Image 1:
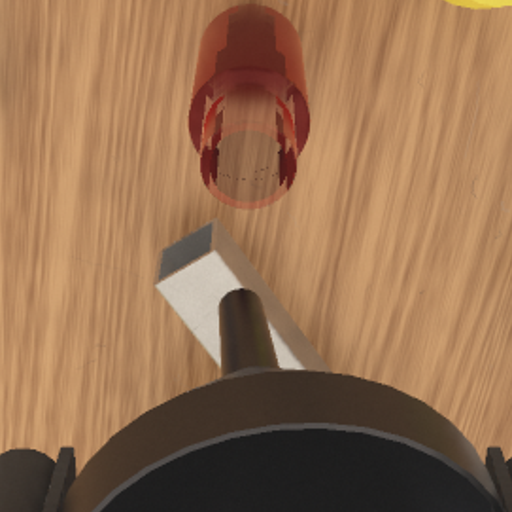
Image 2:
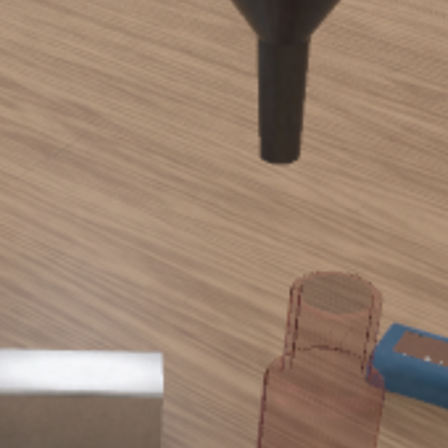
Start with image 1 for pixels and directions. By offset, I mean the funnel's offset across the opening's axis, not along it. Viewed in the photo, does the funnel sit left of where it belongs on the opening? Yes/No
Yes
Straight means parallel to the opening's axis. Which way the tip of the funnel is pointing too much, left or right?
It points too much to the left.
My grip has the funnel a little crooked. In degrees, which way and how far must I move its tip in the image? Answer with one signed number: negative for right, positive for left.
-6°
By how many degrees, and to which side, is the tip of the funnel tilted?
6° to the left
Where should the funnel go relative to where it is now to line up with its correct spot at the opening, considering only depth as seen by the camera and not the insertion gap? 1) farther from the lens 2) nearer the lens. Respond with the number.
2
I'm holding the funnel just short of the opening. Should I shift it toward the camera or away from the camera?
I should shift it toward the camera.
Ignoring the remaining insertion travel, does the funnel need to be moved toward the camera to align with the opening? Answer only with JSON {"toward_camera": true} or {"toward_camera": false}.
{"toward_camera": true}
